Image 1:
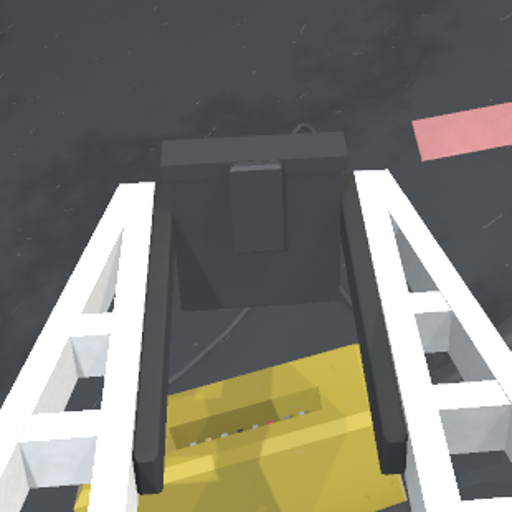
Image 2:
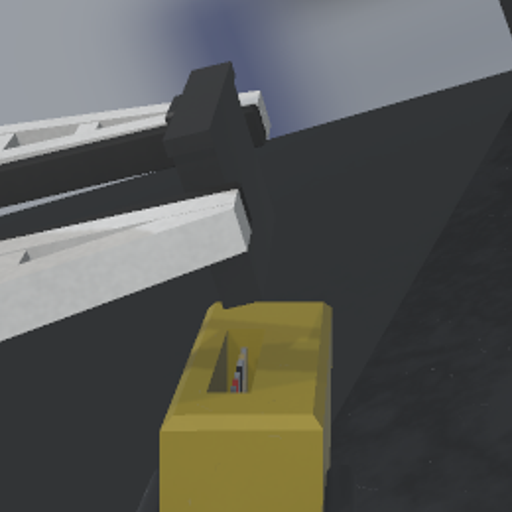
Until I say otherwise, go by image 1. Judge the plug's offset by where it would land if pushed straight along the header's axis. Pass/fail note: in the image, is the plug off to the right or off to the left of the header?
Off to the right

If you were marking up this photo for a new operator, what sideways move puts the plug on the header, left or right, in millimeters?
Left, 6 mm

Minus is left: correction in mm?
-6 mm

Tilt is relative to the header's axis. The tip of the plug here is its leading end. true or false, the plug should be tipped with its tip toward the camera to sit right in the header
true

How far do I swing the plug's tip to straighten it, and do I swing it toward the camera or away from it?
17°, toward the camera

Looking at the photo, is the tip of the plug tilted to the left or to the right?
To the left.

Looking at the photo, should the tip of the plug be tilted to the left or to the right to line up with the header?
To the right.

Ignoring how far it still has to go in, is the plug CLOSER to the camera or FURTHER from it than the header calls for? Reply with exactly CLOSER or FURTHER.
FURTHER
